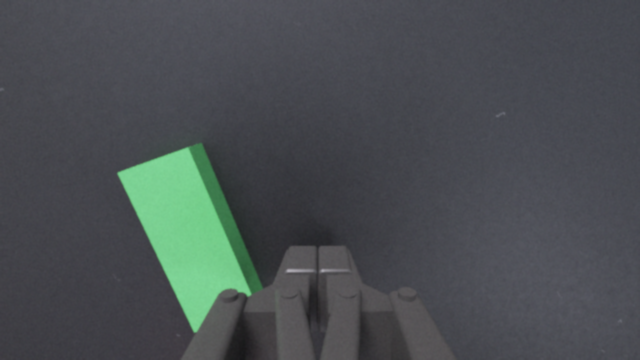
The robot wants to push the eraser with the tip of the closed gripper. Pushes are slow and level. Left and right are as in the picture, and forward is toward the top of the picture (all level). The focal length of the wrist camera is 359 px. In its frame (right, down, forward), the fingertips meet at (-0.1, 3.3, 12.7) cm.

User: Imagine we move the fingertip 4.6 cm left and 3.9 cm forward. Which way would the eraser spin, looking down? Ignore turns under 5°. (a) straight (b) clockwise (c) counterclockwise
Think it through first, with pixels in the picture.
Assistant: The push goes from (318, 273) to (179, 165).
In the picture, it goes mostly left.
The center of mass is at (197, 238).
The push's line passes above the center of mass.
Pushing left, above the center of mass, turns it counterclockwise.
Answer: c

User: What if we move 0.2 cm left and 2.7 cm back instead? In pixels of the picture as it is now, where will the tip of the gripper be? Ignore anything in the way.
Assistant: (312, 341)
